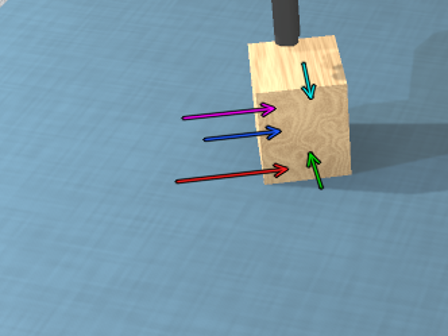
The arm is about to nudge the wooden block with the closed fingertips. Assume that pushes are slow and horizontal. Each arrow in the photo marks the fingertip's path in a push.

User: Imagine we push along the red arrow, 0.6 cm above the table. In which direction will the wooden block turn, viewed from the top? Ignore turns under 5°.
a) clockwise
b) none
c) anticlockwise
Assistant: c
